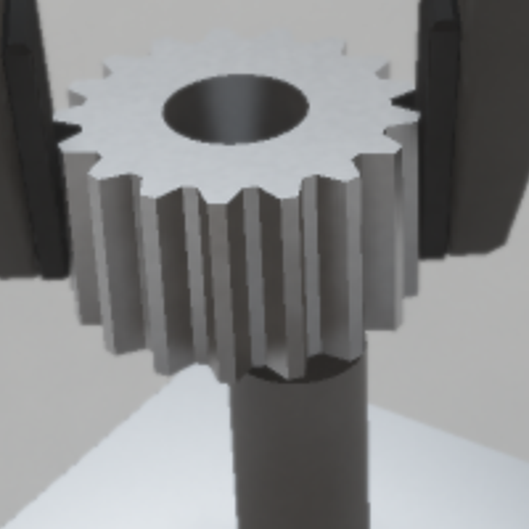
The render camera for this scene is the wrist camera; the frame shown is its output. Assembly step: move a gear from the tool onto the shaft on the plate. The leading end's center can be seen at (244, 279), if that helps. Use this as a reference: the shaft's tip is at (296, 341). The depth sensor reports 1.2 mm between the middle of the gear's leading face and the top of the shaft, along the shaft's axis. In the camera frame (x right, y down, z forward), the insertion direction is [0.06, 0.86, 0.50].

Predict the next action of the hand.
Move the gear 3.2 mm right and 5.8 mm to the near side. Then guide it straight on.
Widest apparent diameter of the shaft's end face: 141 px
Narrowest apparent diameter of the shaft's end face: 82 px
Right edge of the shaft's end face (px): (366, 338)
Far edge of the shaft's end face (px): (293, 301)
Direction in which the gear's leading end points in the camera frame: [0.06, 0.86, 0.50]
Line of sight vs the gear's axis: 56°
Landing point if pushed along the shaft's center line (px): (245, 294)
